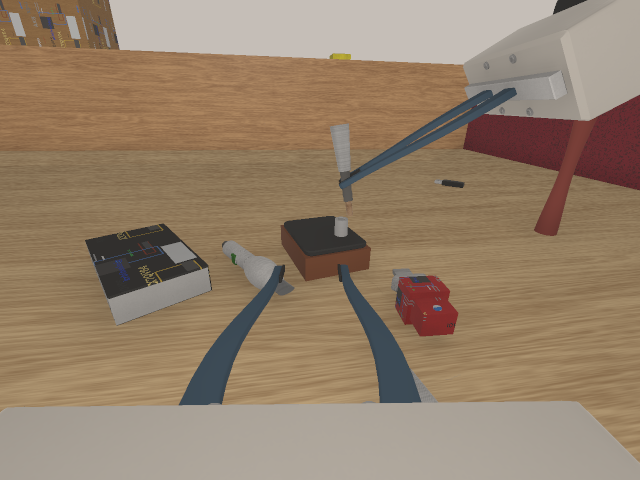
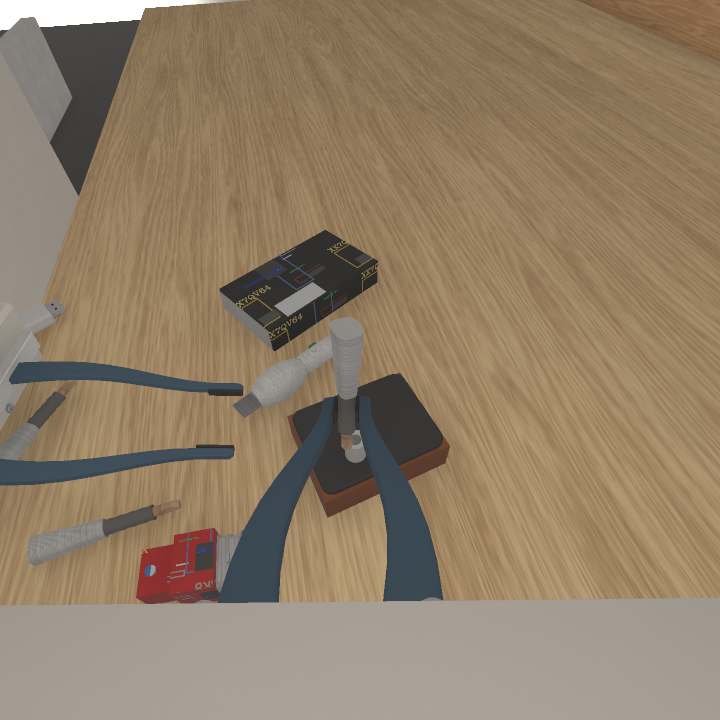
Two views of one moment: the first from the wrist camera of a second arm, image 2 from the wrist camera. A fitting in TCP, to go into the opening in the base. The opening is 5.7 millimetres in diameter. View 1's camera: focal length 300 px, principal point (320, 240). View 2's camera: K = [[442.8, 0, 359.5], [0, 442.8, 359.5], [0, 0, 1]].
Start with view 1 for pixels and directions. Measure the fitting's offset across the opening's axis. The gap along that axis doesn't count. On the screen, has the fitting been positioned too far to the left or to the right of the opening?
It has been positioned too far to the right.

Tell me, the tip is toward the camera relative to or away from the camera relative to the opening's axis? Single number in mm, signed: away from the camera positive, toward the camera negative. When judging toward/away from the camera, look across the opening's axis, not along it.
-3.4

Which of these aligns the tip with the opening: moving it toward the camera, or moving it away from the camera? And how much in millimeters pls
away, 3.4 mm

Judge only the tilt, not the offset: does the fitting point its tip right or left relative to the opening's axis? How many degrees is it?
right, 10°

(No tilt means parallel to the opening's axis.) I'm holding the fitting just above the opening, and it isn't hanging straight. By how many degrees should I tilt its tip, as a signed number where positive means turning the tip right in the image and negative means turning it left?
-10°

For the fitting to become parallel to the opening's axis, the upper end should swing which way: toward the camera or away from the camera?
toward

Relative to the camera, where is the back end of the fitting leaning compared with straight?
Away from the camera

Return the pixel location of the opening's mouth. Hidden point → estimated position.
(341, 218)

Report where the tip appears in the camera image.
(350, 215)

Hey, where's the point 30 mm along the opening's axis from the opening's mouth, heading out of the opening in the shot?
(343, 181)

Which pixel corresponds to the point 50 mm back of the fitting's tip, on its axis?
(342, 149)

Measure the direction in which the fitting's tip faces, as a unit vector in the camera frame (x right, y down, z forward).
[0.15, 0.92, 0.37]

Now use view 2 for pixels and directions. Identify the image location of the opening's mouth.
(355, 439)

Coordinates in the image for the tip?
(346, 446)

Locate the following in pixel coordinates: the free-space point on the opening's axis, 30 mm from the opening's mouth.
(353, 403)

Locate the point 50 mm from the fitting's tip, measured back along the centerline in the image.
(346, 363)

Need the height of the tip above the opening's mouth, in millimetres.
4.2 mm

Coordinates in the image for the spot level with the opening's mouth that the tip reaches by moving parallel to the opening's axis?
(347, 451)

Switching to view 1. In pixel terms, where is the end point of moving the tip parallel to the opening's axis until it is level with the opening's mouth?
(349, 220)

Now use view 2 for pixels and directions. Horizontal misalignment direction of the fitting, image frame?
left

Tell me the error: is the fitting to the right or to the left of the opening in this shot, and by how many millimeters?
To the left, 4.0 millimeters
